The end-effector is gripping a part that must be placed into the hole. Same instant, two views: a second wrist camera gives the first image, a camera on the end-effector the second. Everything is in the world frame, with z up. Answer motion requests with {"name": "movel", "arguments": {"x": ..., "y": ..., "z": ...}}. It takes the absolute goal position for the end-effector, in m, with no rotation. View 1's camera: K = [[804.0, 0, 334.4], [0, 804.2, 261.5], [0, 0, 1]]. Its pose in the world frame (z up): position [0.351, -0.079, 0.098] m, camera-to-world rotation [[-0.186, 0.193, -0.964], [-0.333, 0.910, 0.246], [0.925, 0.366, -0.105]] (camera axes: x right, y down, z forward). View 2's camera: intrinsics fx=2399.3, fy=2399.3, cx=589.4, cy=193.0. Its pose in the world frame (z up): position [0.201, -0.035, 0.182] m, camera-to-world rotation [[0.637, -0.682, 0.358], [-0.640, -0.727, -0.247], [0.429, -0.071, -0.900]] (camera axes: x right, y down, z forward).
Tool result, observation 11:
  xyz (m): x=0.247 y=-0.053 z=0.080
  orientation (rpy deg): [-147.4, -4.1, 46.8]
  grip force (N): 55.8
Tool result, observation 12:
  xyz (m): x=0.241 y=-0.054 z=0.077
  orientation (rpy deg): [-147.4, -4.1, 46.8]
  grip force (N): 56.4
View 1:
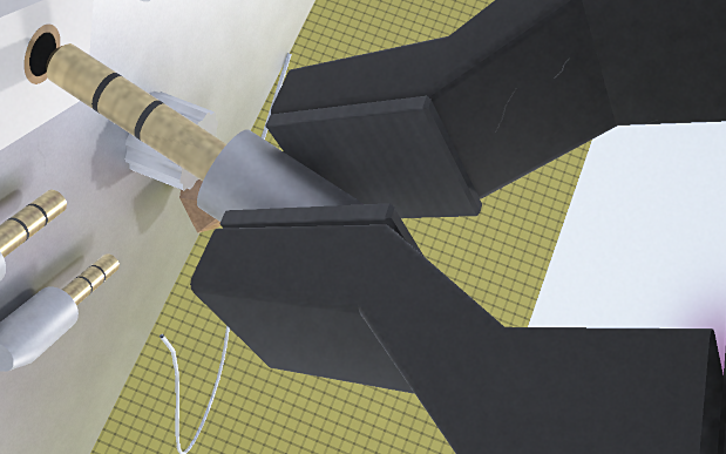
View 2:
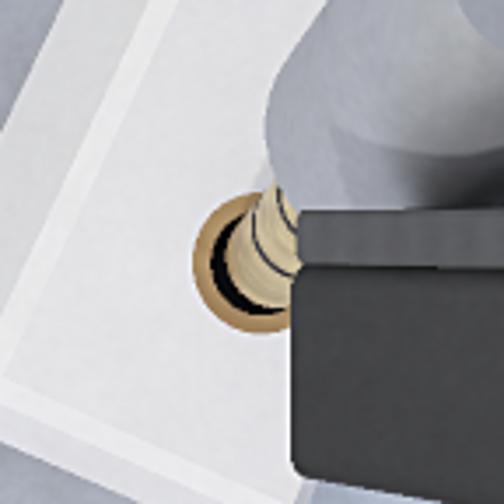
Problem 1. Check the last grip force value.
56.4 N
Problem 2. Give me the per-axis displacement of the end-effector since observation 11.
x=-0.006 y=-0.001 z=-0.003
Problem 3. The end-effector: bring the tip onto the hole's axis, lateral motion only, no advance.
{"name": "movel", "arguments": {"x": 0.241, "y": -0.054, "z": 0.077}}
